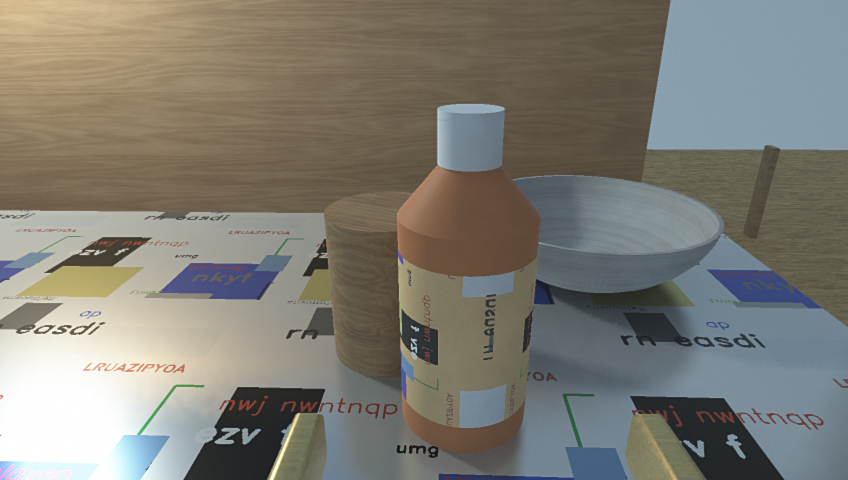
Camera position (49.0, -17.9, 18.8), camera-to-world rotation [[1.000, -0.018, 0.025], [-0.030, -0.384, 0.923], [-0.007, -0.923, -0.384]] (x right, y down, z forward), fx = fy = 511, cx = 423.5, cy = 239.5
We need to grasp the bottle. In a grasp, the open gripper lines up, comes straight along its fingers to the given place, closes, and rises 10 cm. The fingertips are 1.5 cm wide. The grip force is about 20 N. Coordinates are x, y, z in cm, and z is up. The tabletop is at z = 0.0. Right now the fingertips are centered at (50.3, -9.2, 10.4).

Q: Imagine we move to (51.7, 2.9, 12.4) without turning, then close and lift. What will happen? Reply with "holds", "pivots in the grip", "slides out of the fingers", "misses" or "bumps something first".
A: slides out of the fingers

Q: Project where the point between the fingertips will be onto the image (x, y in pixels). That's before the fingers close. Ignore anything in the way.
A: (475, 188)

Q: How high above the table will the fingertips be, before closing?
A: 12.4 cm
